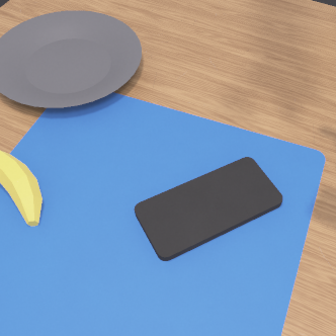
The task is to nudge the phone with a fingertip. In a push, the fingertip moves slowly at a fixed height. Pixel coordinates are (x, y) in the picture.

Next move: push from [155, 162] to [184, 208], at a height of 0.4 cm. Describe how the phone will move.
It slides, and turns counterclockwise by about 20° (seen from above).
